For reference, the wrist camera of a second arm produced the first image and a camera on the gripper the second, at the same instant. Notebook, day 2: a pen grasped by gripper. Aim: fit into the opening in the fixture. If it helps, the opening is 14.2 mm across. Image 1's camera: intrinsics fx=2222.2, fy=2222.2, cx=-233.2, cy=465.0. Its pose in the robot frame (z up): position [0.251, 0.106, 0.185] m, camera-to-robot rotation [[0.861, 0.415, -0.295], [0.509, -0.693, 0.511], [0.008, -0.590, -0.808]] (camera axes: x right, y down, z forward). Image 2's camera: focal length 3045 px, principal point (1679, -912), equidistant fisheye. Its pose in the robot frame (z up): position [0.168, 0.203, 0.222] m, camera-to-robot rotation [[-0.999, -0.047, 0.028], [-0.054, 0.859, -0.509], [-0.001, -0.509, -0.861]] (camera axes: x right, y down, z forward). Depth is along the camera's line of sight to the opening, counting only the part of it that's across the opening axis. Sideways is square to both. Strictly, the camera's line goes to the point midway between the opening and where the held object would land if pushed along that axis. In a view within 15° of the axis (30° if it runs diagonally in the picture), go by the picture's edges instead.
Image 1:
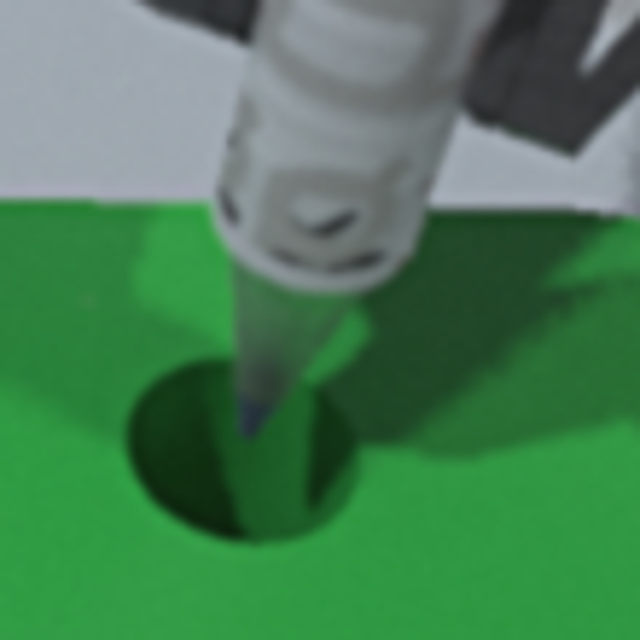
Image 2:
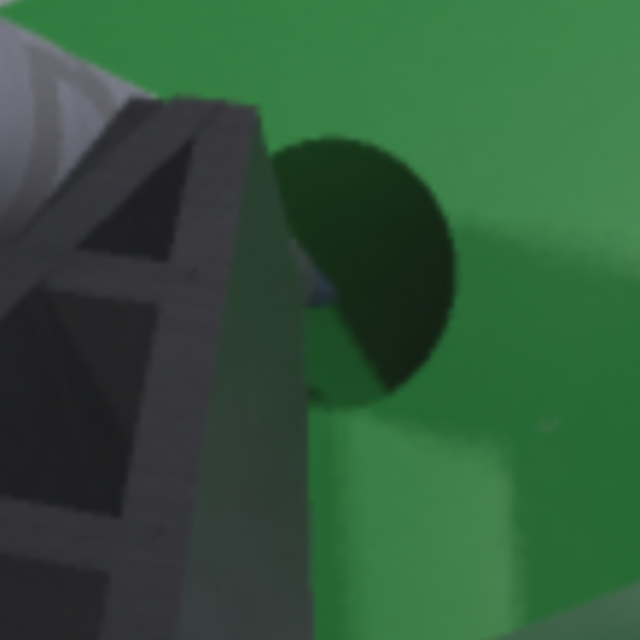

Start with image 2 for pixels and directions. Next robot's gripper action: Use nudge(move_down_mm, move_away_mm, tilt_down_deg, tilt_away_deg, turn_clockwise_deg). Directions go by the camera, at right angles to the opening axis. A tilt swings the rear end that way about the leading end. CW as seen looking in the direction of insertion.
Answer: nudge(-1.1, 0.3, 0, 0, 0)
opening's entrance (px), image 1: (242, 448)
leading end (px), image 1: (248, 432)
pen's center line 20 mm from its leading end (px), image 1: (317, 205)
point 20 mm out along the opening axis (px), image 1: (310, 222)
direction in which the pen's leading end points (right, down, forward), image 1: [-0.01, 0.59, 0.81]
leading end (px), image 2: (325, 295)
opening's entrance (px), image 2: (328, 273)
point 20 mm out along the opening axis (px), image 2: (149, 197)
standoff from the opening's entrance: 0.2 mm
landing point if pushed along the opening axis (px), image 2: (327, 296)
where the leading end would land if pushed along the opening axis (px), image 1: (247, 434)
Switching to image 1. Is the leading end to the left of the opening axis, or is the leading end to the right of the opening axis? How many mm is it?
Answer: 0.1 mm right
